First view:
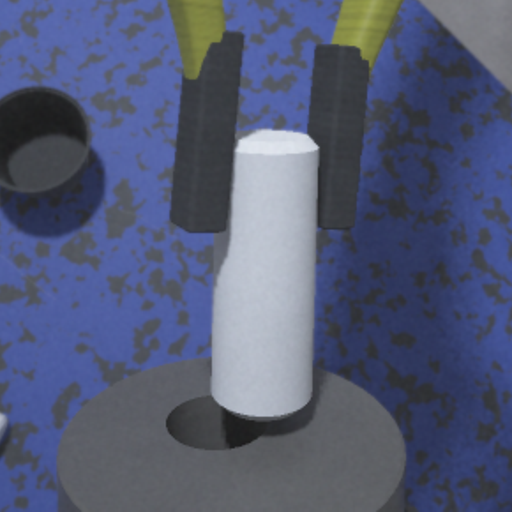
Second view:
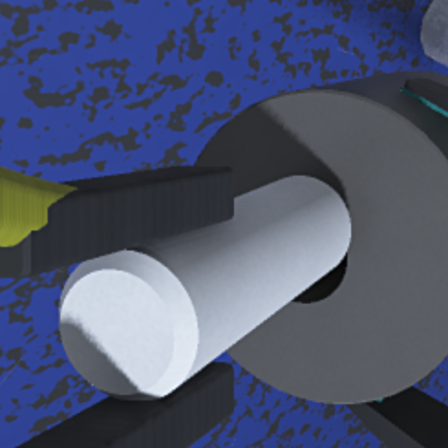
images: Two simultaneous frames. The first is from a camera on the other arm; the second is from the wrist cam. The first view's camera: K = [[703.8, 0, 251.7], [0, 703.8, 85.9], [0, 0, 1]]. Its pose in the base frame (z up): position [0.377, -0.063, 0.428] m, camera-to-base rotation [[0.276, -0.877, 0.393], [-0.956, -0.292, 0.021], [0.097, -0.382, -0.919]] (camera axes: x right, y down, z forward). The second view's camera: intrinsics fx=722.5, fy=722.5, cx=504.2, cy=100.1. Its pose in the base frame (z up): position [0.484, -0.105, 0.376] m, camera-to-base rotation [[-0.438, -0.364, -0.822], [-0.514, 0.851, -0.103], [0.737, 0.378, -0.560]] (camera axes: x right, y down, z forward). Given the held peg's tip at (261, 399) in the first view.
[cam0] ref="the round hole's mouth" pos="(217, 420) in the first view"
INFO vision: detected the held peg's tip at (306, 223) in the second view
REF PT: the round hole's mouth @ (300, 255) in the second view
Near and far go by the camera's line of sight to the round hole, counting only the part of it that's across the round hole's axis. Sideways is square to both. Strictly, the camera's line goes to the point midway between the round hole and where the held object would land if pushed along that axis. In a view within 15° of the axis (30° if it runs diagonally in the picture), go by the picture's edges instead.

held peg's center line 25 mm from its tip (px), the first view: (264, 273)
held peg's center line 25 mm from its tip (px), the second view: (235, 264)
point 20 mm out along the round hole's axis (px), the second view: (246, 291)
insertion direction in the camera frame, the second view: [0.19, -0.10, 0.98]
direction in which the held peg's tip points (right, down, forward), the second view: [0.18, -0.09, 0.98]
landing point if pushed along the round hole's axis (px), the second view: (316, 218)
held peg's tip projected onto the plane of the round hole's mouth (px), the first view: (261, 420)
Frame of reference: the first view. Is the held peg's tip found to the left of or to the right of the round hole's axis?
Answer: right
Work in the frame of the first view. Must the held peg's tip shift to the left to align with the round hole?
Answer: yes
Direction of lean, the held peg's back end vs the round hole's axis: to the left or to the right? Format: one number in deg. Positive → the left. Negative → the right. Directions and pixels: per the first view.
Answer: -1
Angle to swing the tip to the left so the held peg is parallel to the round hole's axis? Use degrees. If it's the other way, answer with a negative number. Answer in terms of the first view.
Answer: -1
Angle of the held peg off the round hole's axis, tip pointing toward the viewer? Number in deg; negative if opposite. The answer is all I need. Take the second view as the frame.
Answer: -1
